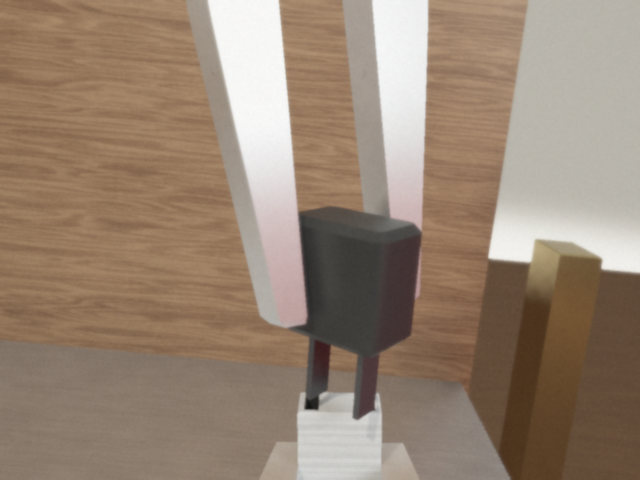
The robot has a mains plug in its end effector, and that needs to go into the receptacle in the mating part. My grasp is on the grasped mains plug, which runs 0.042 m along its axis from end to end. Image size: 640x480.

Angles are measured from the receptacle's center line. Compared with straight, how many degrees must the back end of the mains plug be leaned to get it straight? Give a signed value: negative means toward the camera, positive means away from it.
+2°
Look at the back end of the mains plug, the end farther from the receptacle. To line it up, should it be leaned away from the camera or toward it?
Away
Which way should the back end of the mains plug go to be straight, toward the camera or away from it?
Away from the camera, by 2°.
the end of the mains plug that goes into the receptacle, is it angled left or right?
left
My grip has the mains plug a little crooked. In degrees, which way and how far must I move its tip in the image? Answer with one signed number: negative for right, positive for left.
-4°
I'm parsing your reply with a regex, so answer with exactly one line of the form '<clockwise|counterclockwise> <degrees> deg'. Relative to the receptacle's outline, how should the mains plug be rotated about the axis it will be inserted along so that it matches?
counterclockwise 36 deg
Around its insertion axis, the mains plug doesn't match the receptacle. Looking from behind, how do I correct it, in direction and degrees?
Counter-clockwise by 36°
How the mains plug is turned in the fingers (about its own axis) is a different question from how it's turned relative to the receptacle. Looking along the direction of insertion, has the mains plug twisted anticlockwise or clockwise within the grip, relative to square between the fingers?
anticlockwise
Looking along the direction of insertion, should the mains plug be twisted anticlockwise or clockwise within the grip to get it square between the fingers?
clockwise
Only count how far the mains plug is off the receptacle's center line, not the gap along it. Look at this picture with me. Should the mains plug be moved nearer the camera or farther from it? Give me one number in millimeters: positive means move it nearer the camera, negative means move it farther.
-6.3 mm
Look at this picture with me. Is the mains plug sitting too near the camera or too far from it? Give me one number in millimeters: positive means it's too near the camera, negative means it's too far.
+6.3 mm
